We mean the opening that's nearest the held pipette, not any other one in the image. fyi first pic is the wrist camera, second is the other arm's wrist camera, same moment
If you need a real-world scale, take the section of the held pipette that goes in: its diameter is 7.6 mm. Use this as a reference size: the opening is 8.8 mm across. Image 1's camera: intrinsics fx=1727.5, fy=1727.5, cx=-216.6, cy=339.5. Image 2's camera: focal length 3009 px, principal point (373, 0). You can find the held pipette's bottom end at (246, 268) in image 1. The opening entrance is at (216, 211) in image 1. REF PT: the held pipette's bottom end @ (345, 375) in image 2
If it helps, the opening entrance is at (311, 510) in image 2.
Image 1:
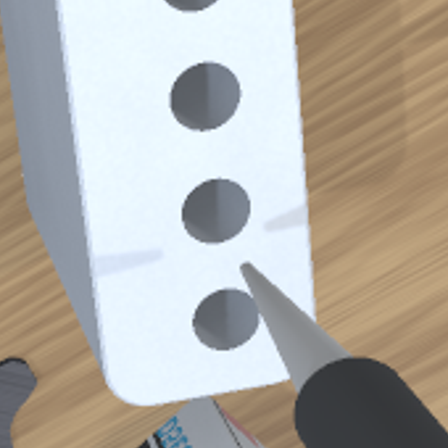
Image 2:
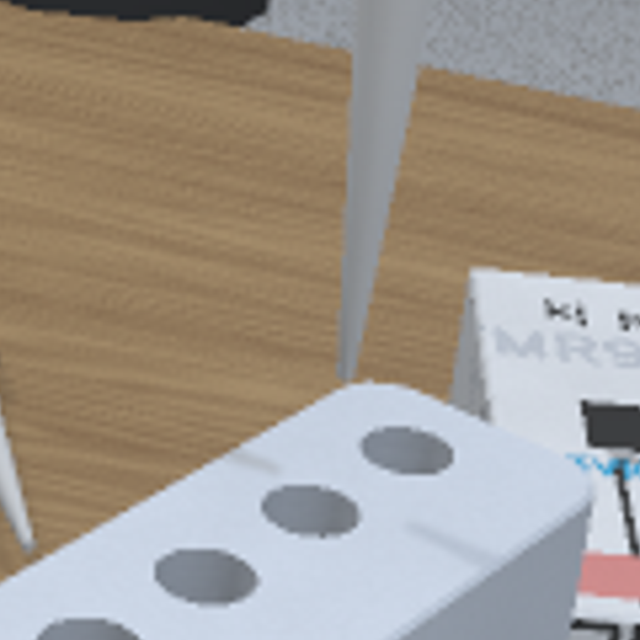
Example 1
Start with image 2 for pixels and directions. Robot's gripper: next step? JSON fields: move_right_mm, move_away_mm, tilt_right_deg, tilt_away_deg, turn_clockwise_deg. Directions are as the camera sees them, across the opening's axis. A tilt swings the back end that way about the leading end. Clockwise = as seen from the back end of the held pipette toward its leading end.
{"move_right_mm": -1.3, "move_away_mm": -2.9, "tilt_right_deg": 1, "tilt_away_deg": 6, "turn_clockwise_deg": 0}
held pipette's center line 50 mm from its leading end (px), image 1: (358, 419)
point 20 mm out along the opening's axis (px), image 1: (258, 268)
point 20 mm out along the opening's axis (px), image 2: (339, 308)
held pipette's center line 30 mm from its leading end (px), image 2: (384, 74)
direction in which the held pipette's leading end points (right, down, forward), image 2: [-0.11, 0.89, 0.44]
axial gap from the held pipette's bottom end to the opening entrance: 12.1 mm
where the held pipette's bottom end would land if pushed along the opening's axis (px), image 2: (328, 496)
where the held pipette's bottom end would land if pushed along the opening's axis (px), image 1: (221, 233)
